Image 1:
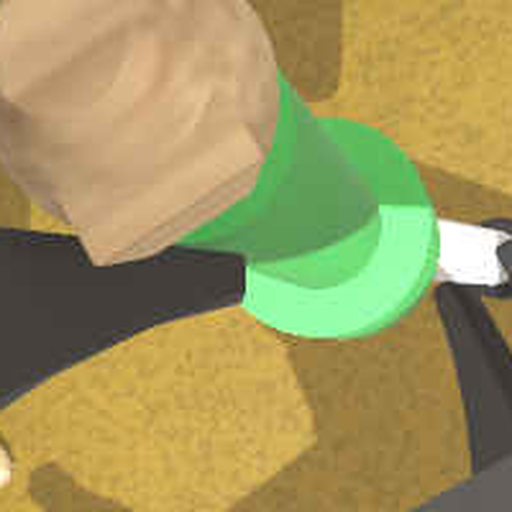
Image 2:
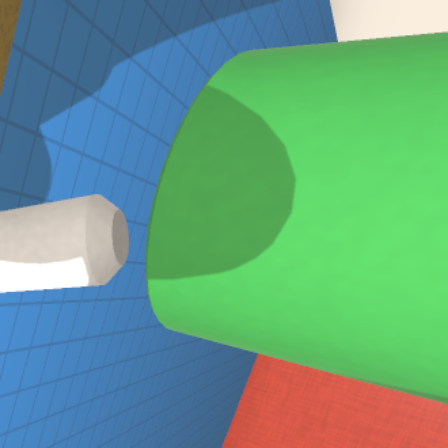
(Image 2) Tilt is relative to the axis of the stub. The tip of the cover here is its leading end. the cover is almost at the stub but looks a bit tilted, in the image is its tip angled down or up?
its tip is angled up.
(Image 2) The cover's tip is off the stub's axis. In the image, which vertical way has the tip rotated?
Up
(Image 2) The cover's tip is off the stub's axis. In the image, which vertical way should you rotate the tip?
Down
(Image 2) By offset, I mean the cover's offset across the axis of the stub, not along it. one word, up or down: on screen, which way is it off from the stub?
up
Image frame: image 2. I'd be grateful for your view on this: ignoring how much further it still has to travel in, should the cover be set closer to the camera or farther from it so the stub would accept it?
closer
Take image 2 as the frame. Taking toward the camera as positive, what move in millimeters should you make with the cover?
0.7 mm
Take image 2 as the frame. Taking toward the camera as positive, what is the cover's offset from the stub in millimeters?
-0.7 mm
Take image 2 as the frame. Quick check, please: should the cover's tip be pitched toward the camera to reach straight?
Yes
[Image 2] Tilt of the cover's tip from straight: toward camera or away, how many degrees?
Away, 13°
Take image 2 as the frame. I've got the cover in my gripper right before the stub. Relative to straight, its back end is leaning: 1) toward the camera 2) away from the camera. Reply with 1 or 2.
1
